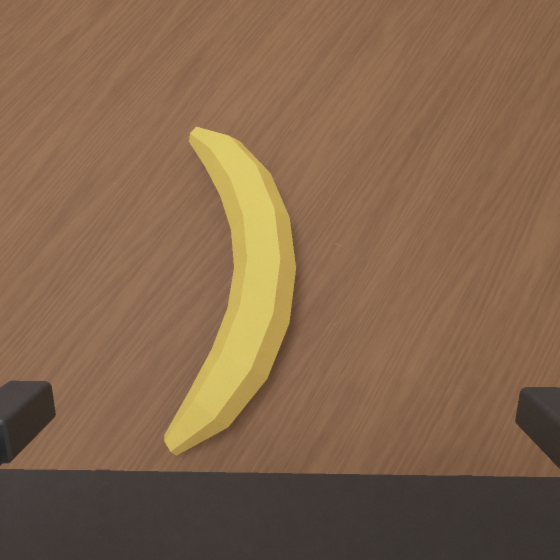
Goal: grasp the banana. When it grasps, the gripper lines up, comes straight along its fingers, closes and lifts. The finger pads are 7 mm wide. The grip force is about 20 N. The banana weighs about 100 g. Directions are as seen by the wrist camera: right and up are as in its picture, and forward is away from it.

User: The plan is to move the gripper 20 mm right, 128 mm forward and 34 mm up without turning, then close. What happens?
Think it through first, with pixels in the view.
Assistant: Open fingertips: [222, 266] and [413, 268]
Their height above the table: 9 mm
Way in: clear.
The fingers overlap it by 25 mm from their tips.
Width at the pads: 33 mm
Once gripped, the pads press on it head-on.
Weight: about 100 g
Center of mass: [244, 268]
The pads can hold that.
Answer: It's held firmly, and lifts cleanly.

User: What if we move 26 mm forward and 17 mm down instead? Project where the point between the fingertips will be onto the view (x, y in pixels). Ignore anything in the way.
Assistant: [283, 432]

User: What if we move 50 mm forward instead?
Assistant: [282, 358]
